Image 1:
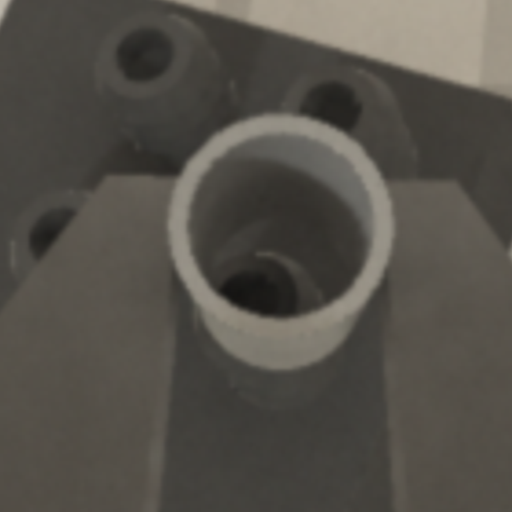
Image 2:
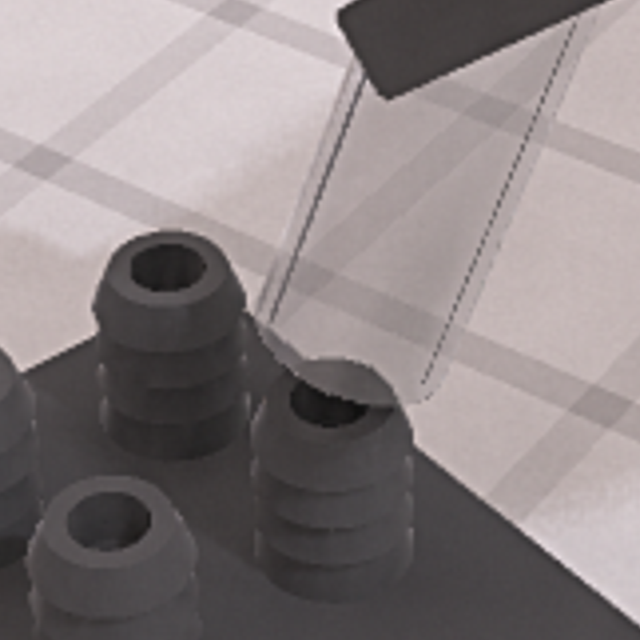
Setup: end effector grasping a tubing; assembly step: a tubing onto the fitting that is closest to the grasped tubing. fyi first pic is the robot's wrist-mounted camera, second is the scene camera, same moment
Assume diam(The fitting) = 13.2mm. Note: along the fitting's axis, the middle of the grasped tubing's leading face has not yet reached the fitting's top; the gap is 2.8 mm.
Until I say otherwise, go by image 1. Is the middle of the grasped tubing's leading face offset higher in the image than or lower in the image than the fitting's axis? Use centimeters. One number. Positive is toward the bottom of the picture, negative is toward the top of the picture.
-0.03
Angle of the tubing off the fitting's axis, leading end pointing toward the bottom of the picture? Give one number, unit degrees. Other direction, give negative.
-15
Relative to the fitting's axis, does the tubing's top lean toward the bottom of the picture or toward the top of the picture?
down
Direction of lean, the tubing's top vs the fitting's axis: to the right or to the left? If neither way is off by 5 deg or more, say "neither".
right
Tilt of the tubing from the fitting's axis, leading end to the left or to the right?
left
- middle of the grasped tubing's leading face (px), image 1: [279, 286]
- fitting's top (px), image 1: [247, 301]
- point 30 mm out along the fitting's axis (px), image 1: [164, 187]
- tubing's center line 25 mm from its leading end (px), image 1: [280, 261]
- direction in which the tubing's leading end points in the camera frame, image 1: [-0.01, 0.15, 0.99]
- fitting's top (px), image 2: [330, 399]
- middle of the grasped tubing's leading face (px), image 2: [349, 343]
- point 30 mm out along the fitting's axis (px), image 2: [322, 90]
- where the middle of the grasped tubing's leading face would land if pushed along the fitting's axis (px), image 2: [350, 369]
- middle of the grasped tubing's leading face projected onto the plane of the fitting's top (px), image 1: [286, 295]
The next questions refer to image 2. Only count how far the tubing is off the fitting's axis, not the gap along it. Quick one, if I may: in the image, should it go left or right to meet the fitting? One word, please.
left
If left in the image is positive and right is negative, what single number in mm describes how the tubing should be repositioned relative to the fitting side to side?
+1.6 mm
